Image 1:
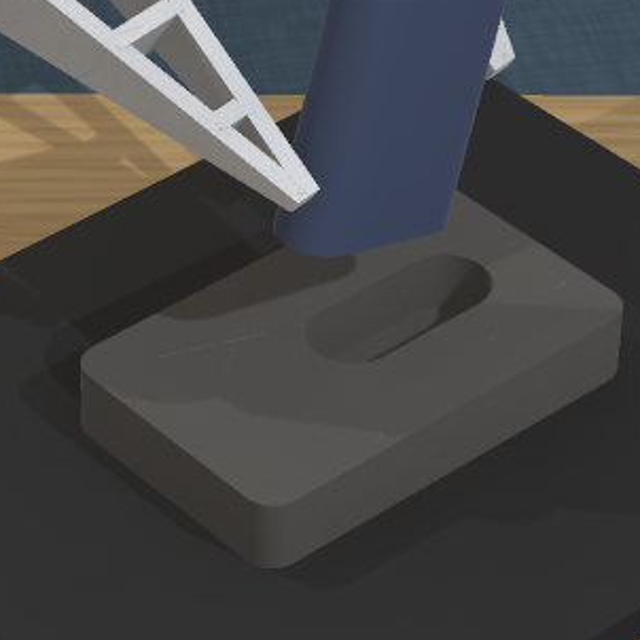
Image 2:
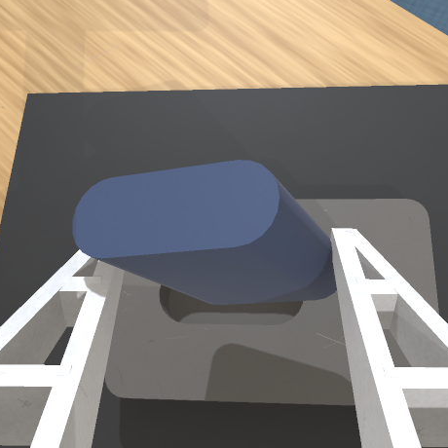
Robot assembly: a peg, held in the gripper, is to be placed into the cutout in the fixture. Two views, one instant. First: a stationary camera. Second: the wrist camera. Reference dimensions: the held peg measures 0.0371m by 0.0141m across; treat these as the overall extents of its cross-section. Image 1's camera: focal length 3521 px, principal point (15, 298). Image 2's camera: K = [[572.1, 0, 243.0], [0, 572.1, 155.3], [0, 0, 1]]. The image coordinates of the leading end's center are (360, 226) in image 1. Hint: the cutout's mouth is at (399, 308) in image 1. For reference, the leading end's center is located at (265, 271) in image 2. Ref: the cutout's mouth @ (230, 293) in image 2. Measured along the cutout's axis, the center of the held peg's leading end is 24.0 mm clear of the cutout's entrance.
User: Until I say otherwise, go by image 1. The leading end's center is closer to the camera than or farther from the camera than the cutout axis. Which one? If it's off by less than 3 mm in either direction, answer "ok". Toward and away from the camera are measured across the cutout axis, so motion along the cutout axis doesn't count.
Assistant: Closer
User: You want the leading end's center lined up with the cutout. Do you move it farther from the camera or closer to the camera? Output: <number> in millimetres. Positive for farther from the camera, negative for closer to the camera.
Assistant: 8
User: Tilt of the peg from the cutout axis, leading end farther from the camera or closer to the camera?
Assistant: Closer
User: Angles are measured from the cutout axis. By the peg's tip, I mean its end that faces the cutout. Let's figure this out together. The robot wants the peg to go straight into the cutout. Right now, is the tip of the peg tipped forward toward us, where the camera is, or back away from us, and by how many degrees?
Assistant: Forward toward us, 11.4 degrees.
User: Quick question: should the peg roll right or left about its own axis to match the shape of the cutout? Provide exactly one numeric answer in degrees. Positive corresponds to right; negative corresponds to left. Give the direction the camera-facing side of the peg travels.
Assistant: -0.9
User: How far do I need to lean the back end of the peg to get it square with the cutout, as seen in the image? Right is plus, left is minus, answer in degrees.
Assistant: -11.0°
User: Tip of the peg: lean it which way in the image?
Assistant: Right
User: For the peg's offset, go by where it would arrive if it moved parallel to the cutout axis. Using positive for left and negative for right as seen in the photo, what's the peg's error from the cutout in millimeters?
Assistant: +7 mm
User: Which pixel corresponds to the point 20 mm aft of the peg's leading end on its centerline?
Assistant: (386, 123)
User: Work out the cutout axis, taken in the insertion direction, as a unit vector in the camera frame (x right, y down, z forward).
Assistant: [0.03, 0.79, 0.62]
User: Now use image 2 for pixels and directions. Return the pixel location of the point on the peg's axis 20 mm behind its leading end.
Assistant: (233, 250)
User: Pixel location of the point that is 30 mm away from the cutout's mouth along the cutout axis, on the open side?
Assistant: (215, 267)
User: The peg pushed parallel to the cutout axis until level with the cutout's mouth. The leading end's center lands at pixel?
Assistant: (271, 291)
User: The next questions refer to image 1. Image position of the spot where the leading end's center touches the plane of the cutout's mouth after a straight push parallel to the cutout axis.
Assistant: (356, 334)
